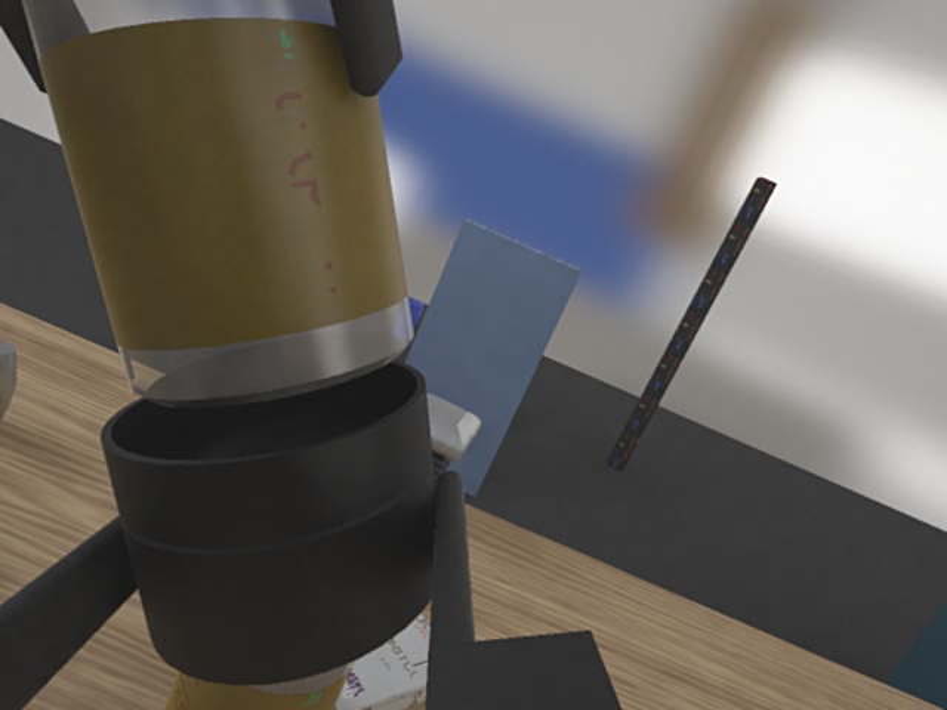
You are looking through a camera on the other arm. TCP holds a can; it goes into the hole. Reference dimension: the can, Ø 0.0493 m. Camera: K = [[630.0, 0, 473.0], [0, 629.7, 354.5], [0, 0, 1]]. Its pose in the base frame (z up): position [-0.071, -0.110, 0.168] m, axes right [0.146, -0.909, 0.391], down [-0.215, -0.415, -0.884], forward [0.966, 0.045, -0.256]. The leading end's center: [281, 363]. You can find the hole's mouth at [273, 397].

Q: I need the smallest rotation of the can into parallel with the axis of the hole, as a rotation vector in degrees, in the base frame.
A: [3, 0, 0]

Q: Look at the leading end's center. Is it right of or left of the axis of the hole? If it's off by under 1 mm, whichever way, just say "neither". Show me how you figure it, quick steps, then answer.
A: Leading end at [281, 363], hole at [273, 397]
Gap along the axis ≈ 5.1 mm
Pushed straight in, it lands at [285, 389]
Its miss has a component of 13.1 px right
Scale that way ≈ 5.77 px/mm
Offset = 13.1 / 5.77 = 2.3 mm
Answer: Right

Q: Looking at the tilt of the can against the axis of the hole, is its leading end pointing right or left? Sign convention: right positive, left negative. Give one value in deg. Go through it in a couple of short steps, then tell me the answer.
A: Leading end at [281, 363]
50 mm back along its center line: [219, 68]
If it were straight, that would be at [233, 66]
The difference has a component of 14.1 px left
At about 6.55 px/mm, that's 14.1 / 6.55 = 2.2 mm
Its back end leans asin(2.2 / 50) = 3° that way, so its leading end points right
Answer: 3

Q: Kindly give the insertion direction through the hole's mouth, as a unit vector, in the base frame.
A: [0.06, -0.45, -0.89]

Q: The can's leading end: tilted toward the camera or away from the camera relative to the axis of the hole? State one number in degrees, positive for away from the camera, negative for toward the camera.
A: -1

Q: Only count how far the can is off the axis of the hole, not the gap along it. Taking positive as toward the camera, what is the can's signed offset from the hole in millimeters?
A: -3.6 mm

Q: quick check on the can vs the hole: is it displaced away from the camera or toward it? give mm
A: away from the camera, 3.6 mm
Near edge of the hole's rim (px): [280, 451]
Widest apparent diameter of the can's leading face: 263 px
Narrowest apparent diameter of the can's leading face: 57 px
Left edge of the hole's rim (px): [113, 424]
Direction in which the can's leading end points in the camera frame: [0.12, 0.96, 0.26]
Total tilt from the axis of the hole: 3°
